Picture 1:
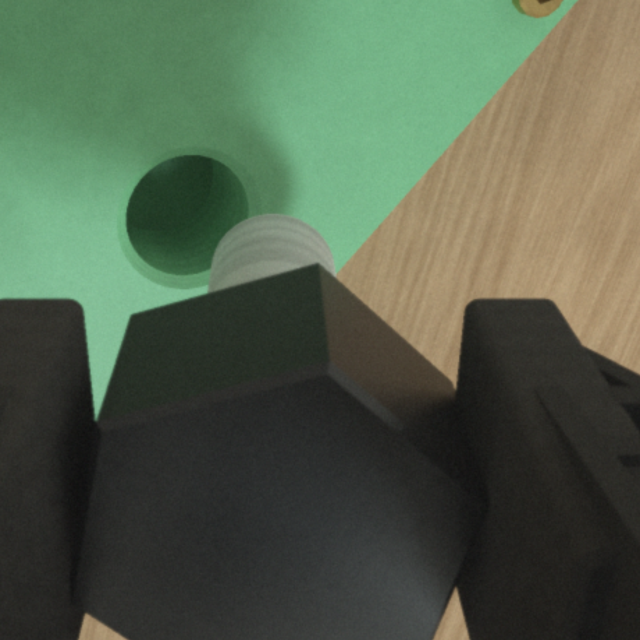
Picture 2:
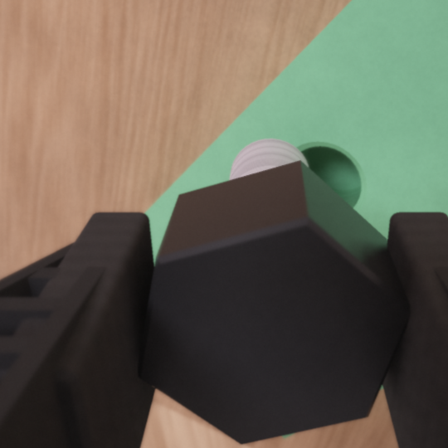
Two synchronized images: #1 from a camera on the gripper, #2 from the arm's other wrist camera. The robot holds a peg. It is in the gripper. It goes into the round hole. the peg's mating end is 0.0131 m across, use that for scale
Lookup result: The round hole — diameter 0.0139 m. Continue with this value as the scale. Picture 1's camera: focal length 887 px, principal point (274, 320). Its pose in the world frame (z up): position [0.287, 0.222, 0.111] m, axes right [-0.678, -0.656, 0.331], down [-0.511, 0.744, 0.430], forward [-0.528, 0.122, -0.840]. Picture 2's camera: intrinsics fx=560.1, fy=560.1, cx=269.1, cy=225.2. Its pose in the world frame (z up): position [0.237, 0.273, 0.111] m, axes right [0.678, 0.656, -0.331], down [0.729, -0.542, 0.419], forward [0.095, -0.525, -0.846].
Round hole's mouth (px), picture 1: (191, 220)
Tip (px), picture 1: (273, 272)
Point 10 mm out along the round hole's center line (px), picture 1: (216, 254)
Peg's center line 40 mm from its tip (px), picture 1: (272, 518)
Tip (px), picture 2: (270, 176)
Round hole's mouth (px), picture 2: (320, 186)
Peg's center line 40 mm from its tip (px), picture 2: (270, 323)
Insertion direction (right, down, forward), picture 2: [0.33, -0.42, 0.85]
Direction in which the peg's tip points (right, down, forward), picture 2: [0.00, -0.45, 0.89]
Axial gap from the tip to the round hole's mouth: 7.9 mm
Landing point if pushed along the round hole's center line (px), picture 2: (285, 161)
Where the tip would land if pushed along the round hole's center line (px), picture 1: (249, 245)
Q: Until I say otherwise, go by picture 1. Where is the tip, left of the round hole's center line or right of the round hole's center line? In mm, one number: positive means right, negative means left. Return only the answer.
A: 6.7
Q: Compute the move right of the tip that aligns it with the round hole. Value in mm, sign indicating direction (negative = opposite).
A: -6.7
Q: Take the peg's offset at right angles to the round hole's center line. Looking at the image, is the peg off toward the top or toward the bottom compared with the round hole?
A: It's off toward the bottom of the image.
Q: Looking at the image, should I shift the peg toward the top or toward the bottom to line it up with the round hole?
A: Shift it toward the top of the image.
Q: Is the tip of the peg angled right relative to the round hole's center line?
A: Yes
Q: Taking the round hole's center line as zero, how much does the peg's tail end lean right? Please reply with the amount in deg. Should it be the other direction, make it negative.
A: -19
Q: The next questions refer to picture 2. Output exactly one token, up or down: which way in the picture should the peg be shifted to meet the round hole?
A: down
